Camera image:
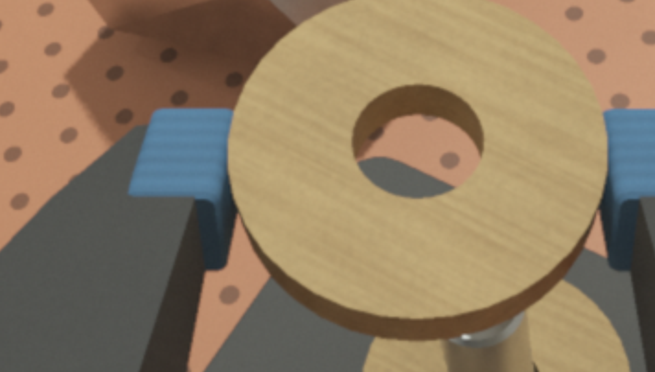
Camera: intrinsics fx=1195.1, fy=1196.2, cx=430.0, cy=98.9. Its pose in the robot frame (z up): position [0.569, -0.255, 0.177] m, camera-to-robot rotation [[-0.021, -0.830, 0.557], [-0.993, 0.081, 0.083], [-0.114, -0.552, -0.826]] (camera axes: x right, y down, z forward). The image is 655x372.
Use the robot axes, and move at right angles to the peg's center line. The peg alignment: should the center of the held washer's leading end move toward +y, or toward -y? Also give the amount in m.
0.0041 m -y
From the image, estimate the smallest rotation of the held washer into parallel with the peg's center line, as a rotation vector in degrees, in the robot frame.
[-7, 2, 0]
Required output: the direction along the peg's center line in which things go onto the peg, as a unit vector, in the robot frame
[0.00, 0.00, -1.00]
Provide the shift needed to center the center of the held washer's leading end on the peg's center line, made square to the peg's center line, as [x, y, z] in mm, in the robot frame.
[-4.0, -4.1, 0.0]
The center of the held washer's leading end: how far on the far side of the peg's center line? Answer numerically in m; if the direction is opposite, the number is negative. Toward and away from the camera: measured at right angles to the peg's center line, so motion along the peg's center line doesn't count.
0.0047
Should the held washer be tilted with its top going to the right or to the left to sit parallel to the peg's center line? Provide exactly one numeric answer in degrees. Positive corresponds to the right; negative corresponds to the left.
-6
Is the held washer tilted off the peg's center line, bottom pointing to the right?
no
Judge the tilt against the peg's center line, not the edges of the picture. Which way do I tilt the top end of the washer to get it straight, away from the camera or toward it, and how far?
Away from the camera, 3 degrees
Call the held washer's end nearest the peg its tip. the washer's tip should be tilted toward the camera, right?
yes
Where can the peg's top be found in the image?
(477, 300)
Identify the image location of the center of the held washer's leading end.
(418, 169)
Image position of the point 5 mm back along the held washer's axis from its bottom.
(418, 145)
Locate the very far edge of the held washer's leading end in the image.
(388, 24)
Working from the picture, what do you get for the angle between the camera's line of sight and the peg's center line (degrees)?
25
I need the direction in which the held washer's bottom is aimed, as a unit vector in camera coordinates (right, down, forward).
[0.00, 0.54, 0.84]
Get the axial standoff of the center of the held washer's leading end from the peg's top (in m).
0.0254
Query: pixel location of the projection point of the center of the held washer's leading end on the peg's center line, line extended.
(457, 199)
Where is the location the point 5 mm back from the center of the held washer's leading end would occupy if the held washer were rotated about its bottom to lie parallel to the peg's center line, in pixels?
(412, 145)
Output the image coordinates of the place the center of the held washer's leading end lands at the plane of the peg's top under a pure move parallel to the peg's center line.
(443, 272)
